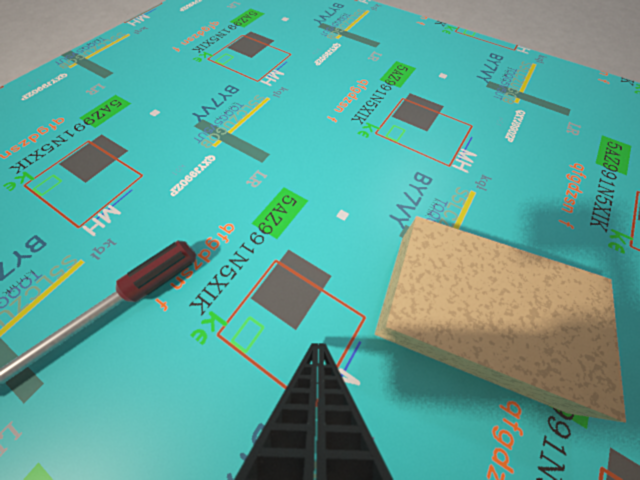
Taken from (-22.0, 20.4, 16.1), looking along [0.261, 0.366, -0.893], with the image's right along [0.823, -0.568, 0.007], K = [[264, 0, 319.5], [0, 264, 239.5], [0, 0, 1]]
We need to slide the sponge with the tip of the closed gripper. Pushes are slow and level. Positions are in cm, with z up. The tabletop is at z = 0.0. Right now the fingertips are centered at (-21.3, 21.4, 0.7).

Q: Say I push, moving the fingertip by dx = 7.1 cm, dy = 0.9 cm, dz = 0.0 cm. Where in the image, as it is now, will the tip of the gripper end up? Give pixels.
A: (404, 263)

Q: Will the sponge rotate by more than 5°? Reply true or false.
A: true

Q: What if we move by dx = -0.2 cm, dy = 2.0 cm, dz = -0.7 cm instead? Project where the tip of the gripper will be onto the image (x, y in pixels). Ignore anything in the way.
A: (296, 320)
